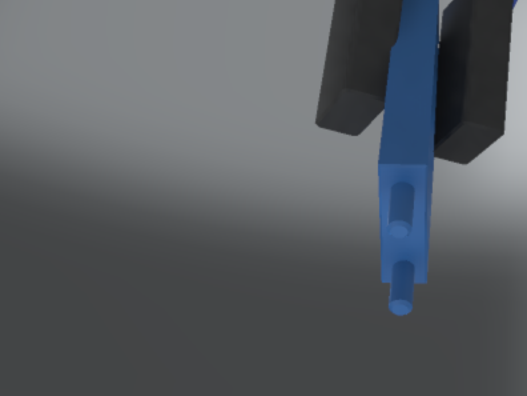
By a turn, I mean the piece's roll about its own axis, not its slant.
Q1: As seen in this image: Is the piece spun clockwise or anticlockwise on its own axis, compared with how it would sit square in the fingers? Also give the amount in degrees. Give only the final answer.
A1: 23.4 deg anticlockwise
